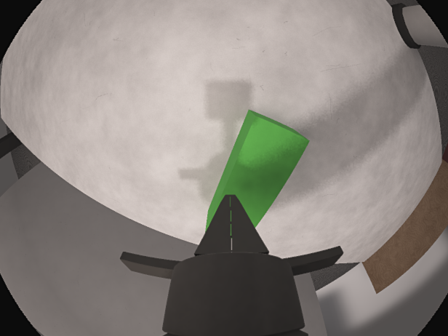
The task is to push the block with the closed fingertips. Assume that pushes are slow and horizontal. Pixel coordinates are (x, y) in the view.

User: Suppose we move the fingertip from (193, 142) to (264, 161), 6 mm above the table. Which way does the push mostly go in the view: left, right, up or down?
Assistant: right

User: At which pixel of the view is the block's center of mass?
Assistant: (247, 184)

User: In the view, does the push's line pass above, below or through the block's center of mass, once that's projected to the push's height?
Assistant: Above it

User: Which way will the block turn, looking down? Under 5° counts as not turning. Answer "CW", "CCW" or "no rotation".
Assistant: CW
